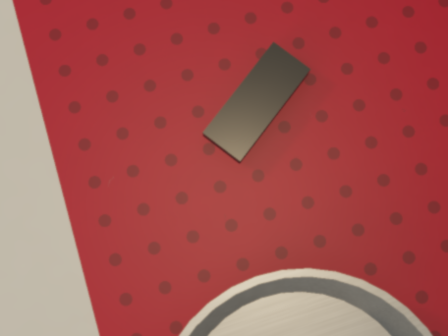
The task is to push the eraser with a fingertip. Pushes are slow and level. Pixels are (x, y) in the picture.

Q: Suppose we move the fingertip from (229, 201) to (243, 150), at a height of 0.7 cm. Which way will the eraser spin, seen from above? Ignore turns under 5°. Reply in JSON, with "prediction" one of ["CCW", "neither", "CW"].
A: {"prediction": "neither"}
